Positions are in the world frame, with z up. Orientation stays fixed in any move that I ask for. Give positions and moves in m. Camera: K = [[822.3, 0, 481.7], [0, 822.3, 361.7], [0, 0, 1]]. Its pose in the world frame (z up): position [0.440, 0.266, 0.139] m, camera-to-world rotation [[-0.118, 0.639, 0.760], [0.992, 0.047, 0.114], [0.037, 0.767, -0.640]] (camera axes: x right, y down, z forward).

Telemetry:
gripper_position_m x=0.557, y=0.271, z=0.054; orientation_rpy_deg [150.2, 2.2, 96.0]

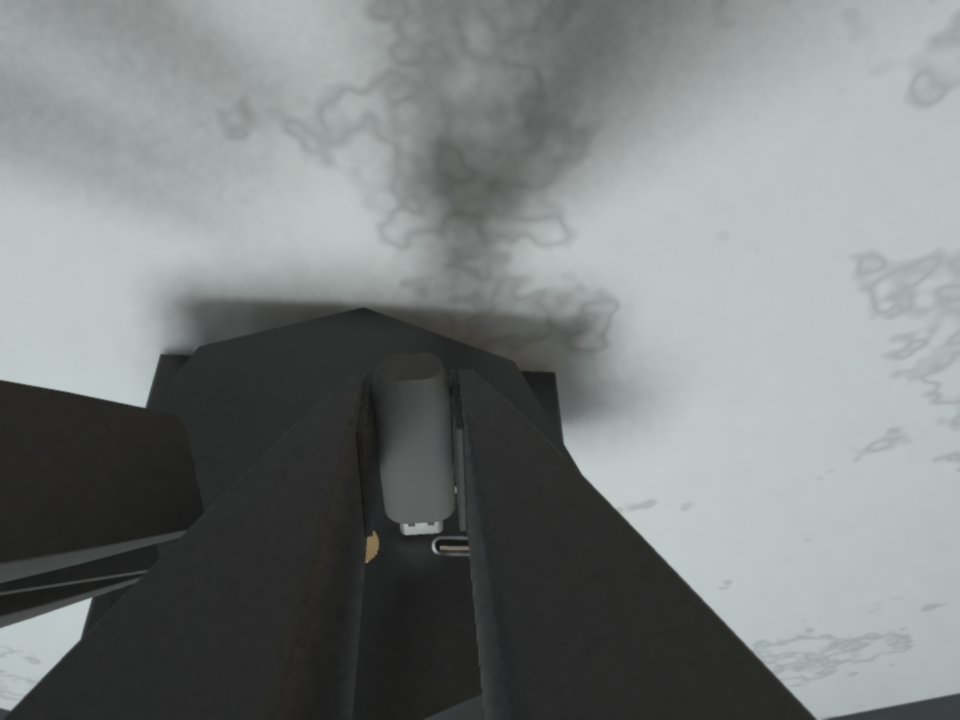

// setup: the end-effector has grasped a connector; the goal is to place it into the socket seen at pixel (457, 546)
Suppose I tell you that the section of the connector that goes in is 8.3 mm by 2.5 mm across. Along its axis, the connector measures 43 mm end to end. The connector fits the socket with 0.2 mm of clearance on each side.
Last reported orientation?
[150.2, 2.2, 96.0]
